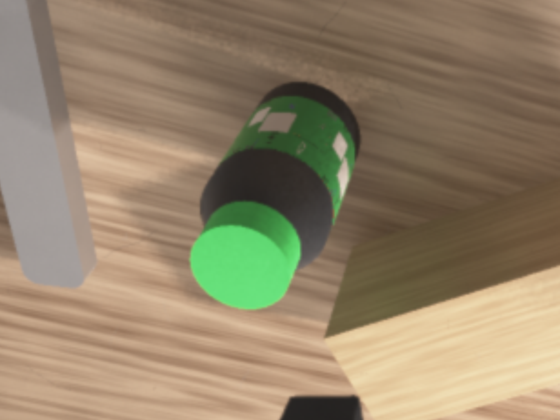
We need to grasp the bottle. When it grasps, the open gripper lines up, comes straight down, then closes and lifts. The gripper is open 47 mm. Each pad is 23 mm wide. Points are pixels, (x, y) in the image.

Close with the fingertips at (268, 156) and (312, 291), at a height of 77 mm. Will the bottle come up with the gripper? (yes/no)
yes
